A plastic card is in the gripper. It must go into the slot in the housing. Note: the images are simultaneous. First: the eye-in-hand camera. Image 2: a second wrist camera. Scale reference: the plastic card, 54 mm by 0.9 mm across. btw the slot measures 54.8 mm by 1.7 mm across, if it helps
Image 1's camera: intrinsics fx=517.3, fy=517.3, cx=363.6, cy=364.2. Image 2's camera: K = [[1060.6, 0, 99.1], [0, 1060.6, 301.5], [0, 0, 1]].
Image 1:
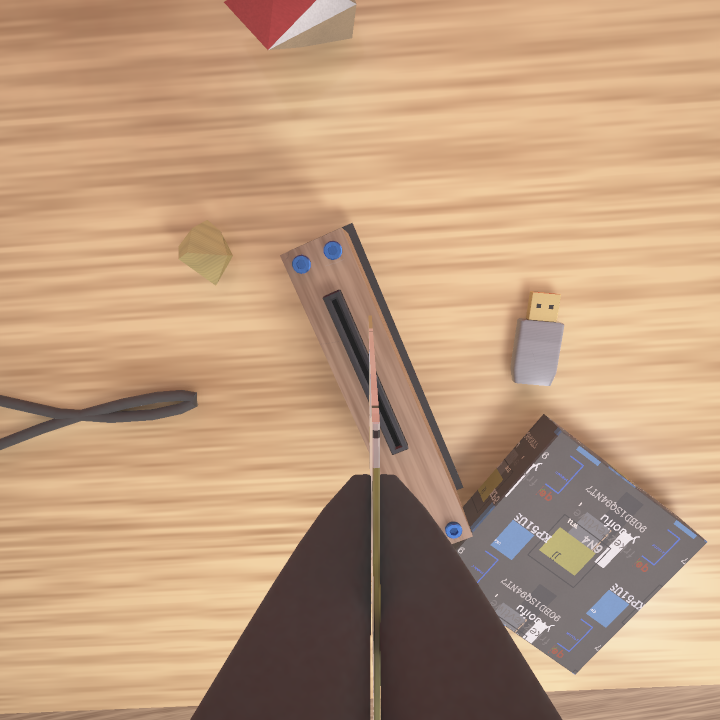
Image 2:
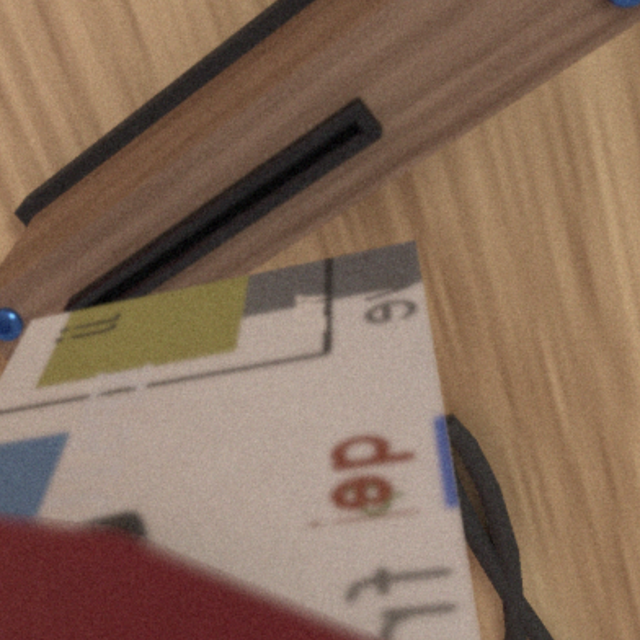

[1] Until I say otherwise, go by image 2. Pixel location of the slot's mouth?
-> [210, 230]

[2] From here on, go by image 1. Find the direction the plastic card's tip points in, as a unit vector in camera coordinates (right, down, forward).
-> [0.00, -0.24, 0.97]

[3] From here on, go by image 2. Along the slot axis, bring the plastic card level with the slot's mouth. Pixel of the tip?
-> [233, 216]

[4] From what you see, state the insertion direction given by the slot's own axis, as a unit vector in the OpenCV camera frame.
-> [0.22, -0.47, 0.85]

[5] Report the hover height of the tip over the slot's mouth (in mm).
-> 23.1

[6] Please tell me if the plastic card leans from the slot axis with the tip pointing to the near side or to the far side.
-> Far side

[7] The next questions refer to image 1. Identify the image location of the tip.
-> [370, 407]

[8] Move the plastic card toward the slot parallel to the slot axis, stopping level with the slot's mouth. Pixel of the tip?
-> [371, 387]

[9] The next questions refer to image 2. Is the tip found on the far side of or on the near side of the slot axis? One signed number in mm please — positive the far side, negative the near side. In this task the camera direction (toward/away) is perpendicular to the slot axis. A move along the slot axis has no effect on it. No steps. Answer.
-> -3.4

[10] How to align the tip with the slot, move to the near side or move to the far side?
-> Far side

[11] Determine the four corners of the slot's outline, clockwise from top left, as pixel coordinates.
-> [83, 311], [350, 127], [357, 136], [89, 318]

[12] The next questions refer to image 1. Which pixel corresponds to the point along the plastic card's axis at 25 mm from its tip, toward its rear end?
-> [371, 439]

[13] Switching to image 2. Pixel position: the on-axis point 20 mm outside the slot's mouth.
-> [191, 288]

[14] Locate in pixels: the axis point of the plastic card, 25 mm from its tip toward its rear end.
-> [191, 379]

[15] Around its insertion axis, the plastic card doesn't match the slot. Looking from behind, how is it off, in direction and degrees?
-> Clockwise by 22.7°

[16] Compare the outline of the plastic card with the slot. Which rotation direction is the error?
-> Clockwise

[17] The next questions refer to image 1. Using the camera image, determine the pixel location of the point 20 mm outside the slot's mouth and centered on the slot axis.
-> [365, 390]

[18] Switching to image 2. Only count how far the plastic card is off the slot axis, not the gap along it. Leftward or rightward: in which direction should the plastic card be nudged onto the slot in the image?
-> Leftward

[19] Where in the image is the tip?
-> [213, 284]

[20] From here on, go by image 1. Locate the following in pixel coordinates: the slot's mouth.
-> [366, 375]

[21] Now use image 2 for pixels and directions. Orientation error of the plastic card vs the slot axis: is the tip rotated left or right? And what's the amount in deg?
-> 1.3 degrees left

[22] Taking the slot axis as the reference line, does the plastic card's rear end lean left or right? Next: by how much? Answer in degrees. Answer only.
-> 1.3 degrees right

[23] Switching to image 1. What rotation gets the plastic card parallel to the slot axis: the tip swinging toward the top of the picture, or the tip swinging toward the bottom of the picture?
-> Down

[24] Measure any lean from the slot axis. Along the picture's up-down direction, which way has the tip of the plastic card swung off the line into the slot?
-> Upward

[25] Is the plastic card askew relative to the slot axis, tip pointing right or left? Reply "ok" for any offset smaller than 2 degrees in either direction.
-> ok
